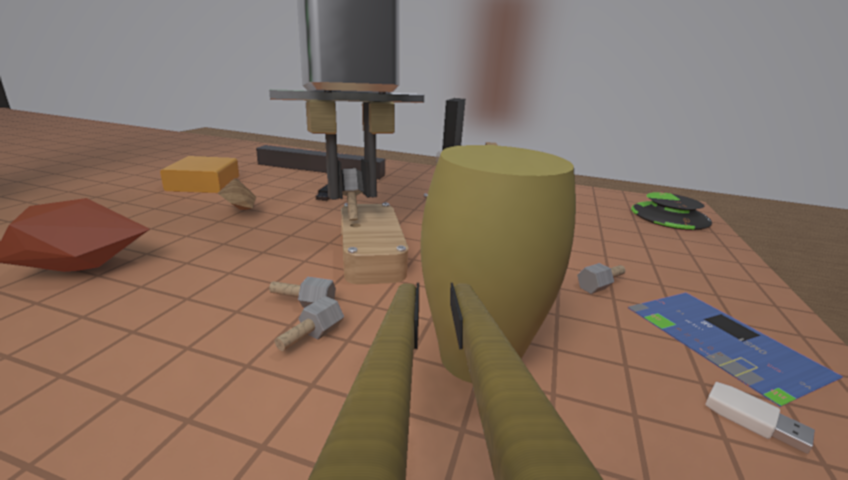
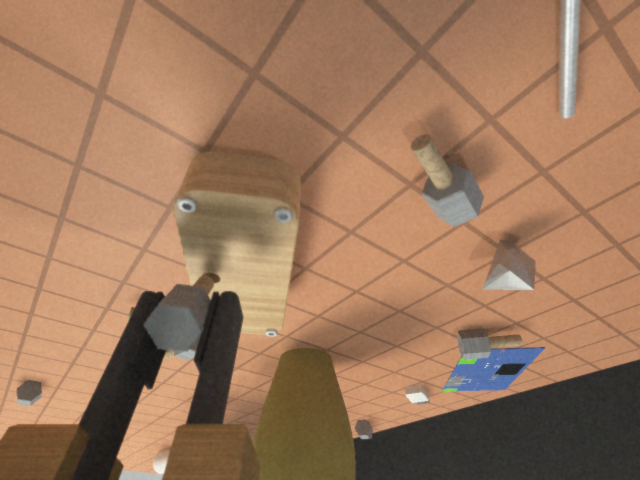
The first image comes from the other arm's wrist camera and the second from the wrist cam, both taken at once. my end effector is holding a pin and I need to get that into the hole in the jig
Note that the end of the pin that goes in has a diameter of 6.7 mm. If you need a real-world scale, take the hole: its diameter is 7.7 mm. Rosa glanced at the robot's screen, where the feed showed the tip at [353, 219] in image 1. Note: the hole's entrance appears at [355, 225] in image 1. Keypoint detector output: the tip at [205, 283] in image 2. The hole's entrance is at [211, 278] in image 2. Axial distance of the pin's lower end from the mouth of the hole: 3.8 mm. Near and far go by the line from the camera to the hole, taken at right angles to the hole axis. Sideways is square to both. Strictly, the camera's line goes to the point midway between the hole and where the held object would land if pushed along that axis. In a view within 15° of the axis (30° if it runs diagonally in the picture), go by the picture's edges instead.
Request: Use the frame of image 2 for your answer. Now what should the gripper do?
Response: Tilt the pin's rear end 9.4° right and 32.2° to the far side, pivoting on its tip. Shift the pin 0.002 m right and 0.001 m to the far side. Then guide it straight in.
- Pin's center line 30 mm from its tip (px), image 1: [350, 179]
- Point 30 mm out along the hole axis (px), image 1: [355, 185]
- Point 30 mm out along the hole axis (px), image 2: [193, 348]
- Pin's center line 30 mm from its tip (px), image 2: [179, 319]
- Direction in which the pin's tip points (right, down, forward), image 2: [-0.03, -0.27, 0.96]
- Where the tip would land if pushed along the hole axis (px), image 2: [207, 275]
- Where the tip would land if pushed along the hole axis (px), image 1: [353, 224]
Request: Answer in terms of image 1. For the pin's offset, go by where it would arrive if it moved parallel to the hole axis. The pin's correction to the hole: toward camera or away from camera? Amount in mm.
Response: Toward camera, 2 mm.
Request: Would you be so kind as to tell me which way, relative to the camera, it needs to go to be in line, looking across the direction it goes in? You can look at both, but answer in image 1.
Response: Toward the camera
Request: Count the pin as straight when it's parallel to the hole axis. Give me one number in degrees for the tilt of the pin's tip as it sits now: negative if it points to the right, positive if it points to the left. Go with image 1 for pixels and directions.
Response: -4.2°
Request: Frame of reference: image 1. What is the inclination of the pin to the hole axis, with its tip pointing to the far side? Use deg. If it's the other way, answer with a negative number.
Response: -33.2
